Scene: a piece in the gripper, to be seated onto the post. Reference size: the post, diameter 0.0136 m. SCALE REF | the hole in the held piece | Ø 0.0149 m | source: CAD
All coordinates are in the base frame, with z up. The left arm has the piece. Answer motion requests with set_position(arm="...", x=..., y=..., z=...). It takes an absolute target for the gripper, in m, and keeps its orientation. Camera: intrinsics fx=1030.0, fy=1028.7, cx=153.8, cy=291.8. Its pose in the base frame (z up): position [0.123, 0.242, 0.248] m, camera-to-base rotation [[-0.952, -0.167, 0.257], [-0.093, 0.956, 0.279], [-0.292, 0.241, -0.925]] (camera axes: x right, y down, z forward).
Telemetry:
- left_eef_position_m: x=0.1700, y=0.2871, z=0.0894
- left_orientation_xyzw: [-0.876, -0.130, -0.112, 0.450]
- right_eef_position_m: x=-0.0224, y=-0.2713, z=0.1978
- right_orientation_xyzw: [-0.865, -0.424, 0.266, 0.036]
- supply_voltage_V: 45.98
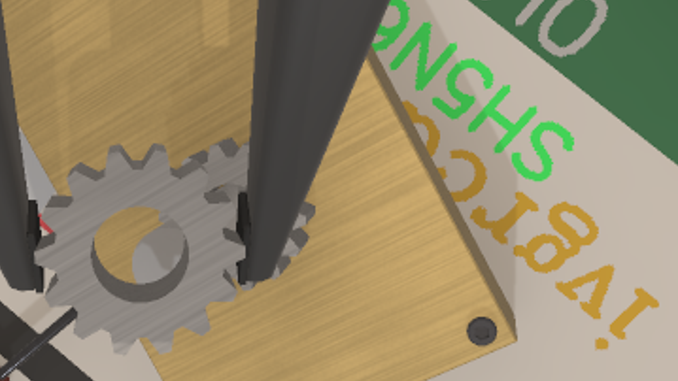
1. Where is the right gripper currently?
x=-0.0224, y=-0.2713, z=0.1978
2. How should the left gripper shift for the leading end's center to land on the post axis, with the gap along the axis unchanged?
set_position(arm="left", x=0.1661, y=0.2925, z=0.0894)
